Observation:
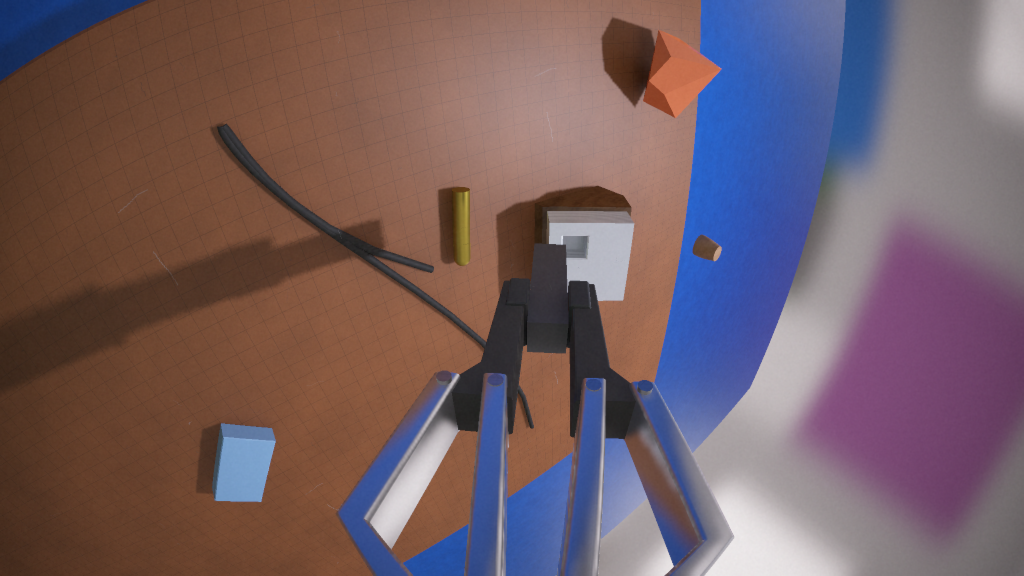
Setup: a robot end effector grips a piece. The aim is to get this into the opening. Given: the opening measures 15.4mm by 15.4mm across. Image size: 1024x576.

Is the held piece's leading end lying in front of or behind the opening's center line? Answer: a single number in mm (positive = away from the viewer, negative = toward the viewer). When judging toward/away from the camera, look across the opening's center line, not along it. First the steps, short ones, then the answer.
Tip at (549, 257), opening at (574, 247)
Gap along the axis ≈ 50.8 mm
Pushed straight in, it lands at (542, 215)
Its miss has a component of 38.6 px toward the viewer
Scale that way ≈ 1.49 px/mm
Offset = 38.6 / 1.49 = 25.9 mm
So: -25.9

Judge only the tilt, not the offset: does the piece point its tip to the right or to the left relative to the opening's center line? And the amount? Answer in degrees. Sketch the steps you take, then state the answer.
Tip at (549, 257)
50 mm back along its center line: (547, 324)
If it were straight, that would be at (559, 321)
The difference has a component of 12.9 px to the left
At about 2.6 px/mm, that's 12.9 / 2.6 = 5.0 mm
Its back end leans asin(5.0 / 50) = 6° that way, so its tip points to the right
So: 6° right
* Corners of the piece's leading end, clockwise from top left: (534, 243), (565, 244), (564, 271), (534, 269)
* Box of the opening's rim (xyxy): [561, 236, 587, 258]
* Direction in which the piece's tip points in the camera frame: [0.09, -0.58, 0.81]
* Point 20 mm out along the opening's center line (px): (579, 264)
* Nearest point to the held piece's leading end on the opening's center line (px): (587, 294)
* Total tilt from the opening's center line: 6°
